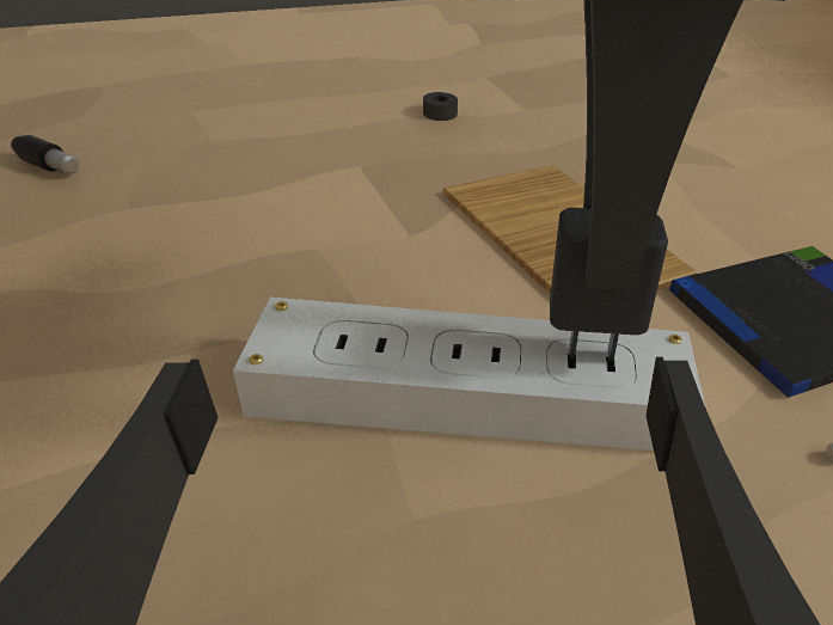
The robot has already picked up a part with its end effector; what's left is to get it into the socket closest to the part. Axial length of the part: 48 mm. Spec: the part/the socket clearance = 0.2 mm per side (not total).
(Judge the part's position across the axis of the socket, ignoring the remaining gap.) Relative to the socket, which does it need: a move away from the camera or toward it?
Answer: toward
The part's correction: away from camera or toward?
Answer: Toward the camera.
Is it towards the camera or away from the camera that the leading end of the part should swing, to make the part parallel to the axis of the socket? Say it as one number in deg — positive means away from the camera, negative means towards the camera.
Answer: 0
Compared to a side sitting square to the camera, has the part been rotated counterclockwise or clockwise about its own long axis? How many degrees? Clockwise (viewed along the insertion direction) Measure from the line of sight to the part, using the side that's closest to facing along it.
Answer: counterclockwise, 9°
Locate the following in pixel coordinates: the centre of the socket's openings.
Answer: (591, 362)
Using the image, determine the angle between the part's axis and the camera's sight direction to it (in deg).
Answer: 52°
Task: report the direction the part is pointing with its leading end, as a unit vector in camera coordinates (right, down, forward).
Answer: [-0.06, 0.75, 0.66]
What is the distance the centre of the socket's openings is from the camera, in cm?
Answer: 24.3 cm
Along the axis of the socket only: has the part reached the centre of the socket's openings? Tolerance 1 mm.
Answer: yes
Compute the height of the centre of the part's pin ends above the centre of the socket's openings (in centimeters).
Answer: 0.02 cm
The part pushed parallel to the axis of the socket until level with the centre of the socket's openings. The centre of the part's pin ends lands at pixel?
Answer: (590, 356)
